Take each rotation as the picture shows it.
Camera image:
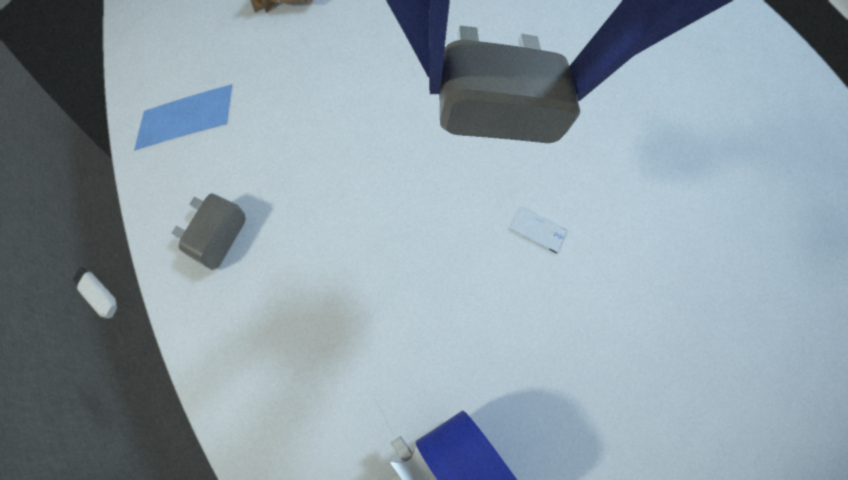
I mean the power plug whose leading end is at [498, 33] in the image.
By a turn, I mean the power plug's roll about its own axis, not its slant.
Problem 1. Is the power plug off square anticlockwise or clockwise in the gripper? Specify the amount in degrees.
Clockwise, 6°
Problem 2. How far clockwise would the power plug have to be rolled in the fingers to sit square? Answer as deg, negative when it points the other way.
-6
